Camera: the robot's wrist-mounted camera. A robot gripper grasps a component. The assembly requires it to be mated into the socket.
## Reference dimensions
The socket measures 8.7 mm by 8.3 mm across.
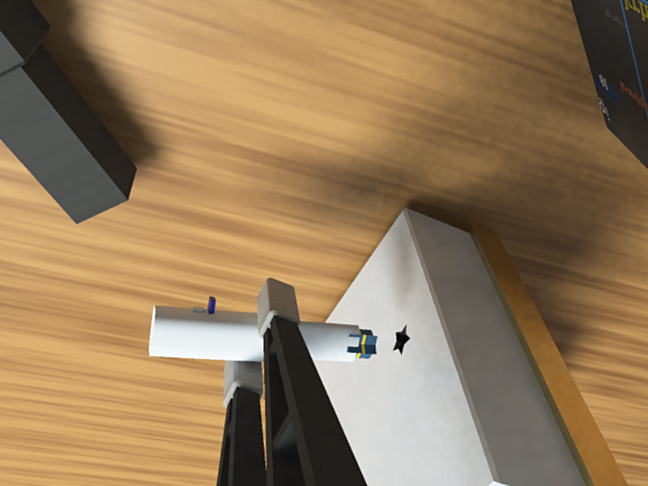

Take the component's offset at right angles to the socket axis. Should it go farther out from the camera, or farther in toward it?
Farther out from the camera, 4.6 mm.
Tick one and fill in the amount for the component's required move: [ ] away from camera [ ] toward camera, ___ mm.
Away from camera, 4.6 mm
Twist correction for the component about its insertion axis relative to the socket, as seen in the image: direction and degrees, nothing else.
clockwise 26.4°
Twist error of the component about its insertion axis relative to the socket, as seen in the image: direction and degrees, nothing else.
counterclockwise 26.4°
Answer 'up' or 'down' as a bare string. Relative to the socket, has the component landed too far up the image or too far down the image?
down
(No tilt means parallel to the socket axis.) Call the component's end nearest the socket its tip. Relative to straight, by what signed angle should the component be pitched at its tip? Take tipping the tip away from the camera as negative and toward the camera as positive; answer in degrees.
-3.7°
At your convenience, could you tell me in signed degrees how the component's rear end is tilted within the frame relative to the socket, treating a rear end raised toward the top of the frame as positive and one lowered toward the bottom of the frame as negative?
-12.3°
